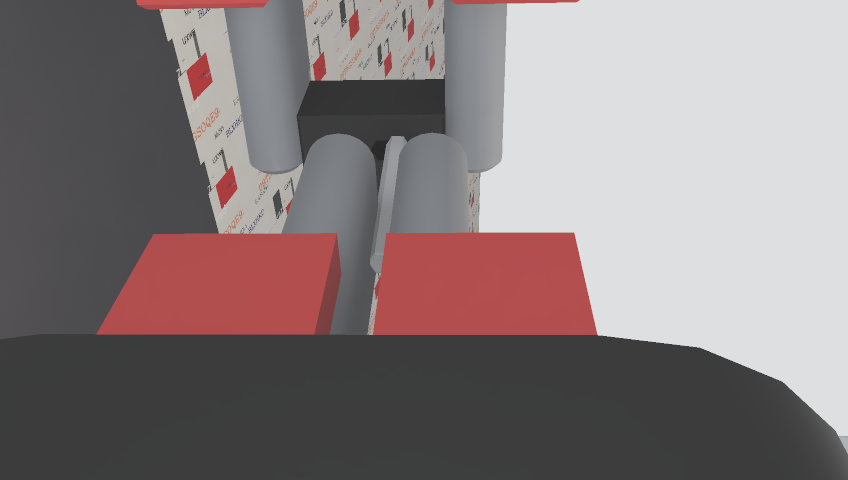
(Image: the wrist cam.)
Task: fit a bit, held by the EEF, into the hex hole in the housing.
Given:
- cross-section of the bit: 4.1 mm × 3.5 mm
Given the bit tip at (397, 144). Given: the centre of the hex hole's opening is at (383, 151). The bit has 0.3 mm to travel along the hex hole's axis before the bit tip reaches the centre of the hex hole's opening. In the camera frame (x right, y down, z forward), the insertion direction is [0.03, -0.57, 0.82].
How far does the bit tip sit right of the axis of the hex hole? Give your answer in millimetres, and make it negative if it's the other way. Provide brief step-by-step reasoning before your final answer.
Tip at (397, 144), hex hole at (383, 151)
Gap along the axis ≈ 0.3 mm
Pushed straight in, it lands at (397, 143)
Its miss has a component of 13.2 px right
Scale that way ≈ 5.64 px/mm
Offset = 13.2 / 5.64 = 2.3 mm
Answer: 2.3
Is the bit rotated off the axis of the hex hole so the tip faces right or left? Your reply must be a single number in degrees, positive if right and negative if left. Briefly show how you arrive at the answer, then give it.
Tip at (397, 144)
30 mm back along its center line: (385, 241)
If it were straight, that would be at (385, 241)
The difference has a component of 0.0 px left
At about 6.92 px/mm, that's 0.0 / 6.92 = 0.0 mm
Its rear end leans asin(0.0 / 30) = 0° that way
Answer: 0
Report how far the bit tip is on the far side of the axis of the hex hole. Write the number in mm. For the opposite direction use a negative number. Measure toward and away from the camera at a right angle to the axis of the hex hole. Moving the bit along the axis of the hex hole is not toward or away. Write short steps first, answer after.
Tip at (397, 144), hex hole at (383, 151)
Gap along the axis ≈ 0.3 mm
Pushed straight in, it lands at (397, 143)
Its miss has a component of 9.5 px towards the camera
Scale that way ≈ 5.0 px/mm
Offset = 9.5 / 5.0 = 1.9 mm
Answer: -1.9
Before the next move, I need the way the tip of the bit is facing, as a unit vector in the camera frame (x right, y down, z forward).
[0.03, -0.57, 0.82]
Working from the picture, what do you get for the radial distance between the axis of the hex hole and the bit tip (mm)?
3.0 mm
